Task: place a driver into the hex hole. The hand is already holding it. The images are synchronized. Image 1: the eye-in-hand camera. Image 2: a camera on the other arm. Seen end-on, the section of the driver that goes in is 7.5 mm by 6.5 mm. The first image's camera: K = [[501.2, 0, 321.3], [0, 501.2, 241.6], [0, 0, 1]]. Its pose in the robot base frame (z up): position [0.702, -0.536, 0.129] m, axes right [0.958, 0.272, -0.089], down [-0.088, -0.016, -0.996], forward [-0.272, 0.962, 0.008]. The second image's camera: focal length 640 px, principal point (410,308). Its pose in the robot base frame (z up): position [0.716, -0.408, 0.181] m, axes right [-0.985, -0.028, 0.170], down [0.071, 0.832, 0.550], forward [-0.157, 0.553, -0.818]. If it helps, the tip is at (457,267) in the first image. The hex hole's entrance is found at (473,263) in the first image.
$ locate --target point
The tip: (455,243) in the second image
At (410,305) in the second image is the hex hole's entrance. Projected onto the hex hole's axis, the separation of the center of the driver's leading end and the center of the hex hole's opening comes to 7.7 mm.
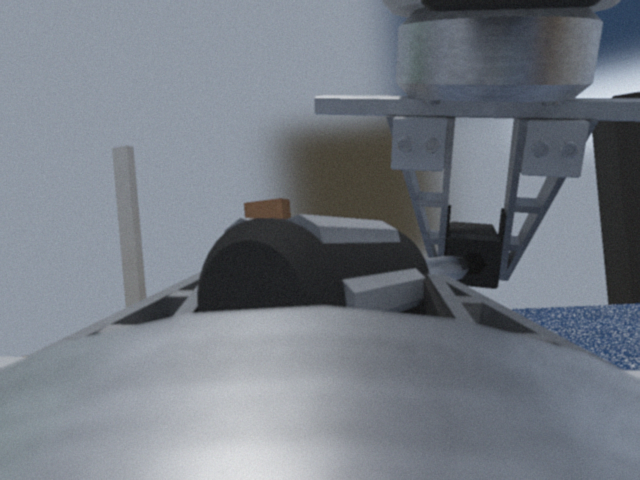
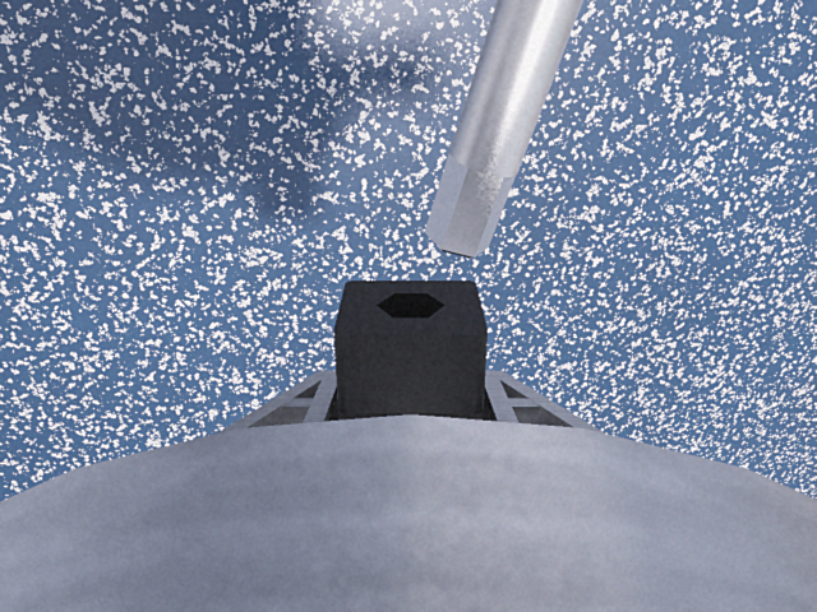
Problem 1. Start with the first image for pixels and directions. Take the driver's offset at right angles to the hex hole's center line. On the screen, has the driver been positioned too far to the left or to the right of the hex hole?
It has been positioned too far to the left.

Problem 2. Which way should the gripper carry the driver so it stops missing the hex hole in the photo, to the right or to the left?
It should carry it to the right.

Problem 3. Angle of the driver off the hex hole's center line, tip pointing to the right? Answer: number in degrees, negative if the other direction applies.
15

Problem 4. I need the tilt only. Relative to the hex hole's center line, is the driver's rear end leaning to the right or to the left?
Left

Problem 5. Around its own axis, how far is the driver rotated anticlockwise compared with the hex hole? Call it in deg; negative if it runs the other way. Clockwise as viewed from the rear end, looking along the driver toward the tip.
0

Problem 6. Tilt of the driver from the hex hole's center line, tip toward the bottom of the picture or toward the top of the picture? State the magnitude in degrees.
Down, 9°

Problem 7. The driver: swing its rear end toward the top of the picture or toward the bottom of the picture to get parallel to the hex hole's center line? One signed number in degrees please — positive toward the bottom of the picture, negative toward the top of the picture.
9

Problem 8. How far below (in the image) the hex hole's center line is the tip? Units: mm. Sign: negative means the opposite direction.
-0.2
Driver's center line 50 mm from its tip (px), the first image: (401,277)
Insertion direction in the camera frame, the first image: [0.25, -0.18, 0.95]
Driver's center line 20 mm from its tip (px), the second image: (516,65)
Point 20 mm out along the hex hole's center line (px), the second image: (410,132)
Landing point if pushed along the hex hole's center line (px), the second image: (453,305)
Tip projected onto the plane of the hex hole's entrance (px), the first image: (457,261)
